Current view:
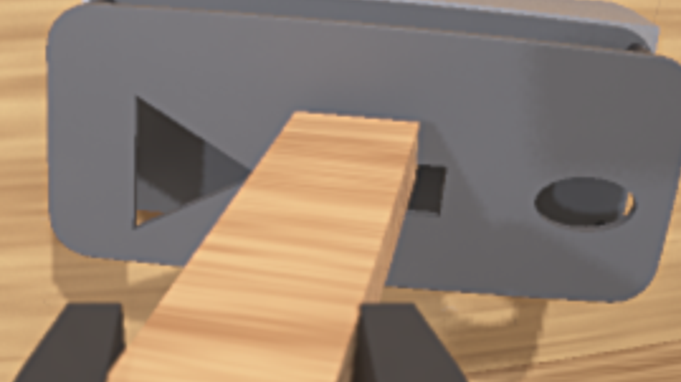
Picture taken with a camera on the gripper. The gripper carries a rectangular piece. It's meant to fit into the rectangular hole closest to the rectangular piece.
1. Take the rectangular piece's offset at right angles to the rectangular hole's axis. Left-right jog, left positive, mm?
-5 mm
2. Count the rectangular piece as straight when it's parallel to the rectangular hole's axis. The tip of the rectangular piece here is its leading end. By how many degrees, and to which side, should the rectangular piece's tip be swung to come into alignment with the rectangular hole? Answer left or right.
11 degrees, left
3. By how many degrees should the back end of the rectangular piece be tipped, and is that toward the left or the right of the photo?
11°, toward the right.
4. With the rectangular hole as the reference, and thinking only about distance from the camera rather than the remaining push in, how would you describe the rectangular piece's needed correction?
Further from the camera
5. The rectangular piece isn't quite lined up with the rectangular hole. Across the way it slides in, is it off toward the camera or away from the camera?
toward
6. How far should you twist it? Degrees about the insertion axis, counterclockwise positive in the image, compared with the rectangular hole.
-4
